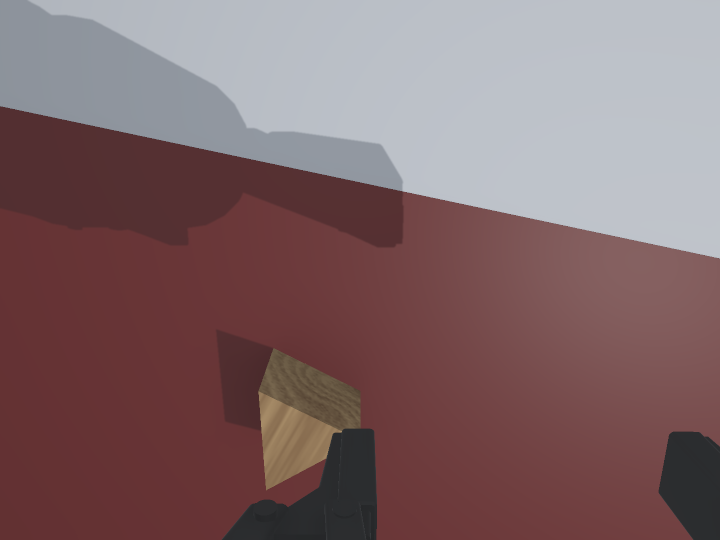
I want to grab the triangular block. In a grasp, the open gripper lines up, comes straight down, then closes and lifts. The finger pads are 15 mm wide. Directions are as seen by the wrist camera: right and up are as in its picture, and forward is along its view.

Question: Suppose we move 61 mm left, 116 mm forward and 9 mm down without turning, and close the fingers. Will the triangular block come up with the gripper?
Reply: Yes.

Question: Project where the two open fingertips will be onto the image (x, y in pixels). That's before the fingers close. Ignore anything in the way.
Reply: [231, 395] and [390, 396]

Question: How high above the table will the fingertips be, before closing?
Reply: 11 mm

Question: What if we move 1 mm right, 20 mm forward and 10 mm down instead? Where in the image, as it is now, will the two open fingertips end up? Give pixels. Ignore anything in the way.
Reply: [377, 473] and [630, 476]

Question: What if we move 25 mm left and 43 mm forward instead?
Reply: [294, 415] and [515, 418]

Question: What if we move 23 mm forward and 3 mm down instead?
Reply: [372, 445] and [620, 447]

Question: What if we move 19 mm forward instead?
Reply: [372, 439] and [627, 442]
